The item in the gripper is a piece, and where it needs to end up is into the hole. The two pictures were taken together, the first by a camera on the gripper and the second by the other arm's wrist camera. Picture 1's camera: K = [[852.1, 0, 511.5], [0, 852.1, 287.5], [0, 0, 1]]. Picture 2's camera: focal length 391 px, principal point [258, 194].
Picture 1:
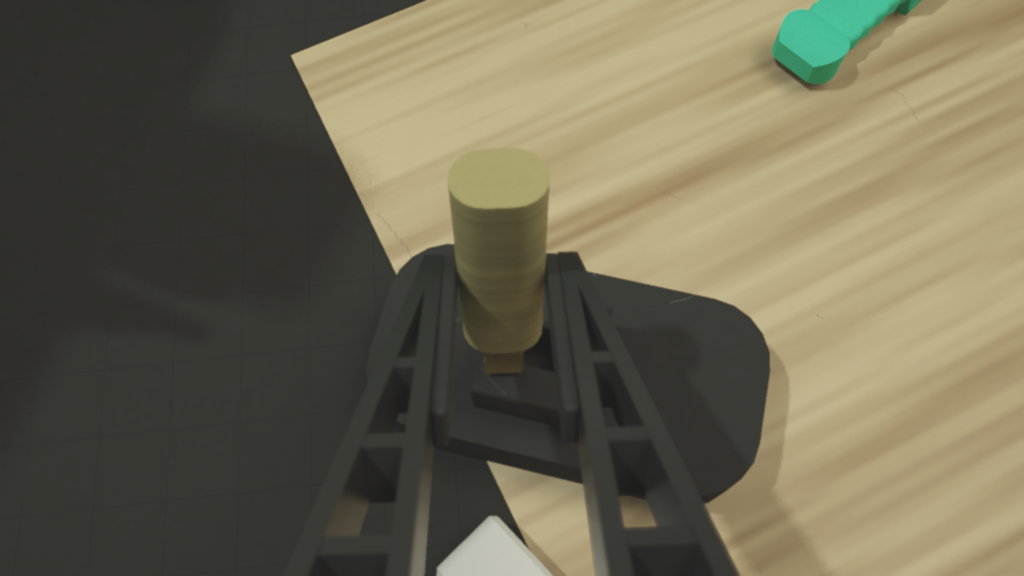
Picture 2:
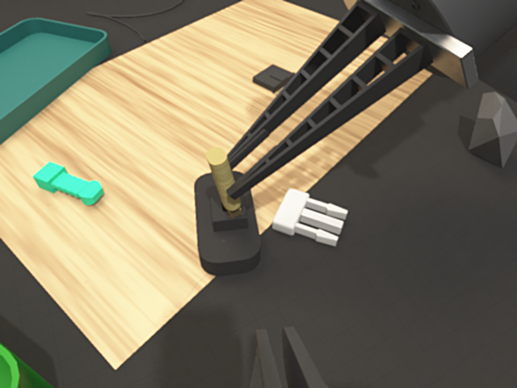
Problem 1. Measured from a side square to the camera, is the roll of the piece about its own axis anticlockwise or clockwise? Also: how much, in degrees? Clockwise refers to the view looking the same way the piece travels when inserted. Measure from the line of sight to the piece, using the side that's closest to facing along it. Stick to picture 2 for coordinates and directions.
Hard to tell from this view: somewhere between 6° clockwise and 22° anticlockwise. A closer look or another angle would help.
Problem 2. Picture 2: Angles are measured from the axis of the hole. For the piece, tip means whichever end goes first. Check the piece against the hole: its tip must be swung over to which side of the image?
Left
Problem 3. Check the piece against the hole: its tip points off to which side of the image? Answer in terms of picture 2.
Right
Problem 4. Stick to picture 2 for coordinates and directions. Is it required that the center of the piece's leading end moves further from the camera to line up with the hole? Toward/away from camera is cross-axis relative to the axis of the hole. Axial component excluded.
Yes
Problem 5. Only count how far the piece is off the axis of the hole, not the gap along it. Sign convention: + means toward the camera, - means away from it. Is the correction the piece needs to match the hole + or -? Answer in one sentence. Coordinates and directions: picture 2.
The correction is -.
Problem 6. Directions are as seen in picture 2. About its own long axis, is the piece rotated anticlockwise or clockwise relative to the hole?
Anticlockwise
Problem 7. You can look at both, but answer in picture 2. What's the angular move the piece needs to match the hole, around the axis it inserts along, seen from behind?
17 degrees clockwise
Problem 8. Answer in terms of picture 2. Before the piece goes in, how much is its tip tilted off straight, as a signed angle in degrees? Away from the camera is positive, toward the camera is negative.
+2°
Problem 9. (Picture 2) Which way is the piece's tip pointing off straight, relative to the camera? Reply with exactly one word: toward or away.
away
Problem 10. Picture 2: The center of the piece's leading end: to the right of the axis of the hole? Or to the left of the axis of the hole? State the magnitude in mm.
4 mm right
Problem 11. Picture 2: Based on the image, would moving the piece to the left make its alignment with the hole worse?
No
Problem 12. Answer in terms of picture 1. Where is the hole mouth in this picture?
[543, 348]
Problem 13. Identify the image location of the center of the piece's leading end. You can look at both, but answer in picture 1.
[503, 356]
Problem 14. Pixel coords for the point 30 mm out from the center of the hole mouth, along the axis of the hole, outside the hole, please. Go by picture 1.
[544, 284]
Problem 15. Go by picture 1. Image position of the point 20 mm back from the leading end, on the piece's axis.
[501, 298]
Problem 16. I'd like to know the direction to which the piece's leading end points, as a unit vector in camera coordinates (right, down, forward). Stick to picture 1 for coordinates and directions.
[0.00, 0.53, 0.85]
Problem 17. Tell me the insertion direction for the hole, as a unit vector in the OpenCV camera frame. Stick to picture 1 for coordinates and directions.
[0.03, 0.38, 0.92]
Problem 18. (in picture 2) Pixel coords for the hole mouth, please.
[228, 206]
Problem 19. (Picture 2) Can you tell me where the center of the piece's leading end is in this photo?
[235, 212]
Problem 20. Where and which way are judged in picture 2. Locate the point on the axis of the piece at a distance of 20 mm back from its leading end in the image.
[228, 192]
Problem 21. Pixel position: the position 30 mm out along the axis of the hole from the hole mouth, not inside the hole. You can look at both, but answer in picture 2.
[226, 172]
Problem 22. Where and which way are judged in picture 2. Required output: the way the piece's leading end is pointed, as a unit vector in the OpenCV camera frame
[0.15, 0.62, 0.77]
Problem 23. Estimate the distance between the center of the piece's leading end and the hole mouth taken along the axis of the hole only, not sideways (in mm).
1
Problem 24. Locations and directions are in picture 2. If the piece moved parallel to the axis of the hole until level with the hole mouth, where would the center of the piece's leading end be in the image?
[235, 213]
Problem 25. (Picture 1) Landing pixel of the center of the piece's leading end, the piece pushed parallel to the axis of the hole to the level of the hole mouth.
[503, 358]
